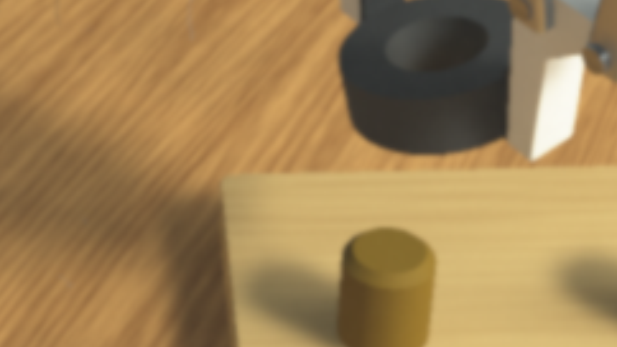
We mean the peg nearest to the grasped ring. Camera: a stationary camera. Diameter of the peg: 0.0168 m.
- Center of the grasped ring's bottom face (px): (446, 99)
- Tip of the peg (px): (389, 249)
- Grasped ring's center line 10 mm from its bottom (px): (438, 49)
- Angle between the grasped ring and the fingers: 15°
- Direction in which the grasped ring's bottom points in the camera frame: [0.20, 0.84, 0.50]
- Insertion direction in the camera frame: [-0.02, 0.84, 0.54]
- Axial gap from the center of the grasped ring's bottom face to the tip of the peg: 27.8 mm
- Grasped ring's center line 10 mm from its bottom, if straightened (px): (451, 49)
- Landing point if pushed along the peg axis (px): (433, 228)

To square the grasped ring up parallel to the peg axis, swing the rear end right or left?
Right

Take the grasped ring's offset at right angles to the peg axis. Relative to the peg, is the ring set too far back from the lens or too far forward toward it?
Too far back from the lens, 7.4 mm.
